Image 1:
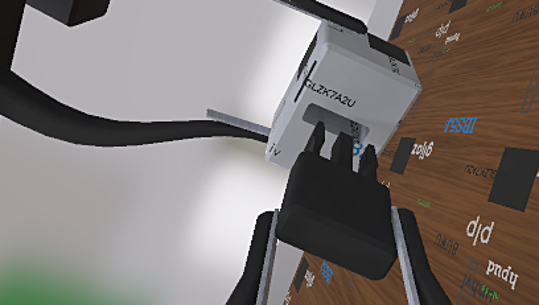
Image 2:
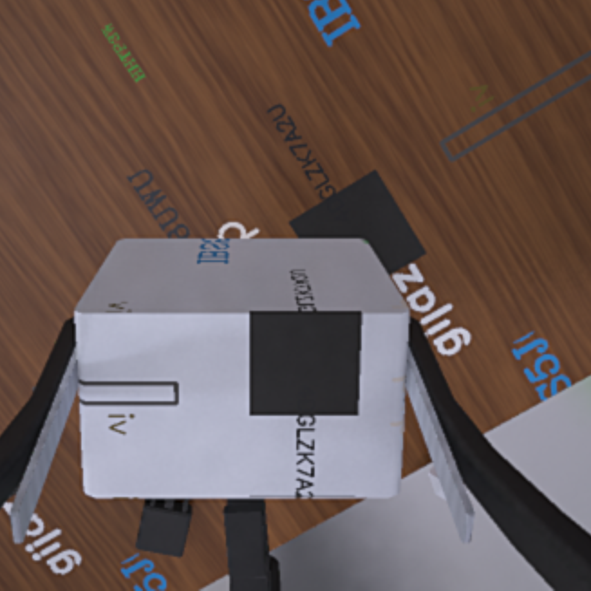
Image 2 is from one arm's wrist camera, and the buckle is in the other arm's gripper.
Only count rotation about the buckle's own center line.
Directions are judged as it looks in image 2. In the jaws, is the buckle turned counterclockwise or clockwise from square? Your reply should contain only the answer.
Counterclockwise
